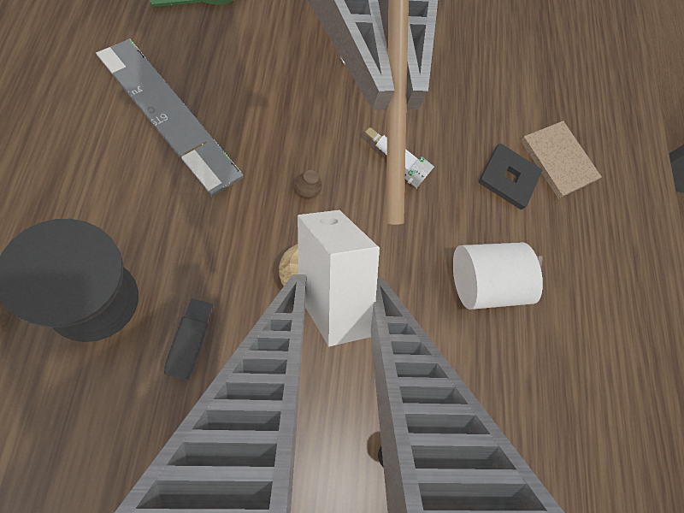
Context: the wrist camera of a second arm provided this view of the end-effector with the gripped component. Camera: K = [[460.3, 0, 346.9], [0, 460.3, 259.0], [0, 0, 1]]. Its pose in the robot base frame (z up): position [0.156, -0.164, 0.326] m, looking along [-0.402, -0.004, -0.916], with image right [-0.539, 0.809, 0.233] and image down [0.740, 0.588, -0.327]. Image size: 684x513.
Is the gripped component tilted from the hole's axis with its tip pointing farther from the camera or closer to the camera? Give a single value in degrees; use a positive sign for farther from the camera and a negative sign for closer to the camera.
-12
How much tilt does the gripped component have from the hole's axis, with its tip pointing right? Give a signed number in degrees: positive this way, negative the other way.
3
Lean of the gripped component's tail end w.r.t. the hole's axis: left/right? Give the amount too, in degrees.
3 deg left
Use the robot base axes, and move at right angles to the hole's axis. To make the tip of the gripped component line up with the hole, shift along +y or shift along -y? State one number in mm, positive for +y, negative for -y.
-16.1
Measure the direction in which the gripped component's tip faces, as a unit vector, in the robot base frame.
[0.60, 0.57, -0.56]
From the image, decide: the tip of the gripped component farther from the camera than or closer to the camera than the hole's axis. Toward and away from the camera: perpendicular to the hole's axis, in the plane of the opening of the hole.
closer
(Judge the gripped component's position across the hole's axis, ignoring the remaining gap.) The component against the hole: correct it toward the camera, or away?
away
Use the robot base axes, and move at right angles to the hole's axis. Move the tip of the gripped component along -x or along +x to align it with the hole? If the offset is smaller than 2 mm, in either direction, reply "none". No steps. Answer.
+x
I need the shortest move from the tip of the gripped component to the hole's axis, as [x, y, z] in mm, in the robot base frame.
[7.5, -16.1, -5.9]
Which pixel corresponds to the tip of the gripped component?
(395, 222)
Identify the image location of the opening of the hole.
(328, 221)
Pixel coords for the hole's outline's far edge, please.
(329, 217)
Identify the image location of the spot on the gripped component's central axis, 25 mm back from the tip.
(396, 129)
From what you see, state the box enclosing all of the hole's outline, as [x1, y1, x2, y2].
[319, 217, 338, 224]
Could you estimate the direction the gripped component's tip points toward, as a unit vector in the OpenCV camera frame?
[0.01, 0.96, 0.27]
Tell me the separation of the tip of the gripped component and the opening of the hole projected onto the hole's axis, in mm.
1.4
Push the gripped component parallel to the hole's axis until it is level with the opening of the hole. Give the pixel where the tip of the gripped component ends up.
(394, 227)
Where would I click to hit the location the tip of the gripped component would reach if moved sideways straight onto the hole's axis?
(329, 216)
